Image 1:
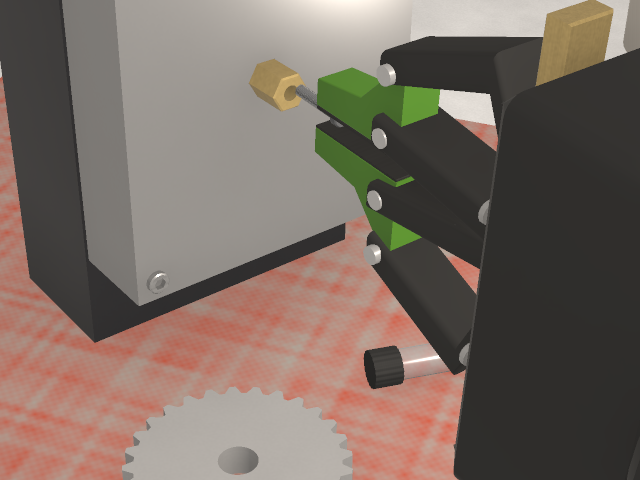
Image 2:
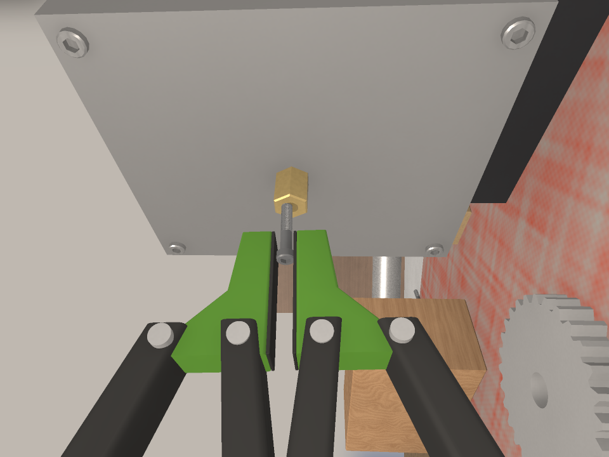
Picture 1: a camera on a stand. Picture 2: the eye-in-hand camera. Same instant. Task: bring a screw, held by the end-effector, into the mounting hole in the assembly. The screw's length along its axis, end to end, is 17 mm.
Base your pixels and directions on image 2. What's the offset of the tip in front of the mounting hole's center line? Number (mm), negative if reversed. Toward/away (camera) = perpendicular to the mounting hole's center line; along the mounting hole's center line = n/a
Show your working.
Image 2: tip at [286, 206], mounting hole at [290, 207]
Image 1: tip at [299, 89], mounting hole at [290, 93]
Let g be the gap along the axis, d the offset away from image 2's camera, and s the offset to the right in image 2
s ≈ -1.0 mm
In image 2 it looks -0.3 mm out along the axis: 0.77 g + 0.64 d = -0.3
In image 1 it looks 1.4 mm out along the axis: 0.7 g - 0.6 d + 0.4 s = 1.4
Solving: g = 1.1 mm, d = -1.8 mm
So: +1.8
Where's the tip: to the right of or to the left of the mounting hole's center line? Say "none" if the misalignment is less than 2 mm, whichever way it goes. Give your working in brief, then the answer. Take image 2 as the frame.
Tip at [286, 206], mounting hole at [290, 207]
Gap along the axis ≈ 1.1 mm
Pushed straight in, it lands at [287, 203]
Its miss has a component of 3.8 px to the left
Scale that way ≈ 3.77 px/mm
Offset = 3.8 / 3.77 = 1.0 mm
So: none
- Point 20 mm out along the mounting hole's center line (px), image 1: [342, 125]
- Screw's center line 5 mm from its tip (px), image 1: [312, 98]
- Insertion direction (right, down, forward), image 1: [-0.62, -0.45, 0.65]
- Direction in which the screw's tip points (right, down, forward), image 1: [-0.61, -0.48, 0.63]
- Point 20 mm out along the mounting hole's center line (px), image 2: [286, 272]
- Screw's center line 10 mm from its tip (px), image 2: [286, 237]
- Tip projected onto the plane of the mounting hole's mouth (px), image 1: [297, 88]
